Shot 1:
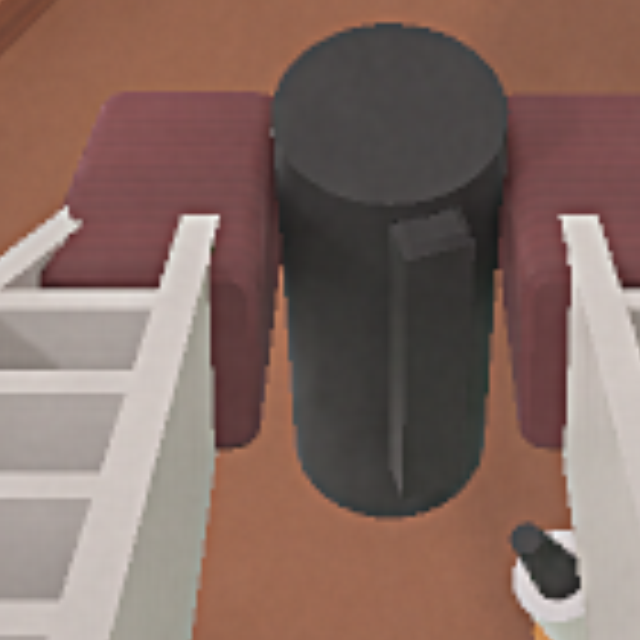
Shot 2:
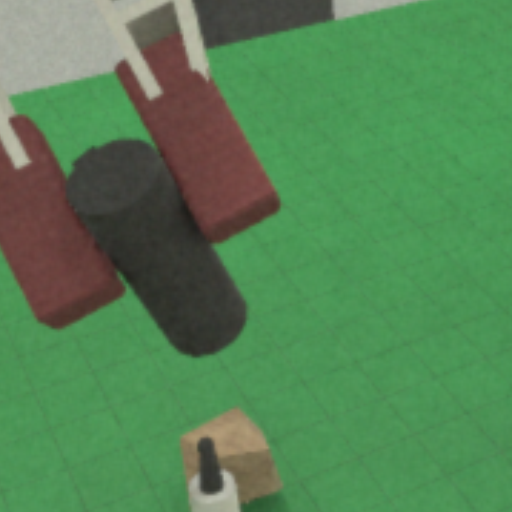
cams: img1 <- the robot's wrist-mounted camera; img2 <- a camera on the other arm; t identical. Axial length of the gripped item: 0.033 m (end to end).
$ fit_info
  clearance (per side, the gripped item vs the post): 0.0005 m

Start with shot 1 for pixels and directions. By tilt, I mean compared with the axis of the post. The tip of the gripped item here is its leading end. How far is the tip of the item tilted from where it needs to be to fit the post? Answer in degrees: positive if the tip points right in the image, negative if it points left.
-18.4°

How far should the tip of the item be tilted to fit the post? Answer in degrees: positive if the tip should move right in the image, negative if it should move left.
+18.4°

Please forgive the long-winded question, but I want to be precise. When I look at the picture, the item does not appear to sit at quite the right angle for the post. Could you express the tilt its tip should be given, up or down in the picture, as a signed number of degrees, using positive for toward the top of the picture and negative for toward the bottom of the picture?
+9.9°

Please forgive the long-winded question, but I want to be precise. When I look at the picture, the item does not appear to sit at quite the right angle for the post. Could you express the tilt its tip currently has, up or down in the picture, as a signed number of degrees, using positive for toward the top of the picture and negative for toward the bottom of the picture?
-9.9°

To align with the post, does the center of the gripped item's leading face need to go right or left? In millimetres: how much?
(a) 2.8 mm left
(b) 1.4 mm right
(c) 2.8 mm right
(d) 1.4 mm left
c

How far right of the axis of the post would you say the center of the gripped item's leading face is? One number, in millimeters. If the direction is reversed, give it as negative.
-2.8
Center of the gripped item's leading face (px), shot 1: (389, 436)
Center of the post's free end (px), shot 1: (525, 538)
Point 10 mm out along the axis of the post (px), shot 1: (488, 495)
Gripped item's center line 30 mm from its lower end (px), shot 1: (390, 145)
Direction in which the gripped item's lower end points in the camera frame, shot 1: [-0.01, 0.61, 0.79]
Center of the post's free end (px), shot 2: (205, 442)
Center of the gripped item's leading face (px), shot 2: (207, 321)
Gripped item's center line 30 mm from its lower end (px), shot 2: (122, 190)
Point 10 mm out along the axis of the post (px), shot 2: (198, 394)
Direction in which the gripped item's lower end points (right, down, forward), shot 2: [0.23, 0.60, 0.77]
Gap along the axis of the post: 23.2 mm
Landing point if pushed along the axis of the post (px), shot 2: (223, 436)
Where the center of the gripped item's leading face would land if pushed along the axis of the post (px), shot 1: (489, 543)

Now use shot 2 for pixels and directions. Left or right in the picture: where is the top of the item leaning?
Left

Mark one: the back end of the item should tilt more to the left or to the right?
right

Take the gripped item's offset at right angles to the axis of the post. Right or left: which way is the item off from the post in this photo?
It's off to the right.

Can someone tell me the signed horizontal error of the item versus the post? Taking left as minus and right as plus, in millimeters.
+2.8 mm
